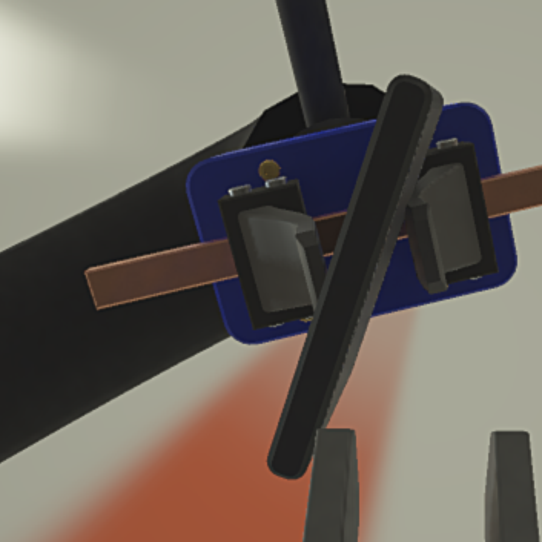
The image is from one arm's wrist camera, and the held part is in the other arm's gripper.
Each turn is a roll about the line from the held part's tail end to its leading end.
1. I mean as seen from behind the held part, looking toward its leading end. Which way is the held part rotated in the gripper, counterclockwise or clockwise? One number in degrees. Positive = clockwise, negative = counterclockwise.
-32
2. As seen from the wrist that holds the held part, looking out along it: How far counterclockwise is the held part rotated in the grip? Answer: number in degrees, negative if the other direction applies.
32
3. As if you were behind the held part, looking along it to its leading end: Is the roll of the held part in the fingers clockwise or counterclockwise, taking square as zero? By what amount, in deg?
Counterclockwise, 32 degrees
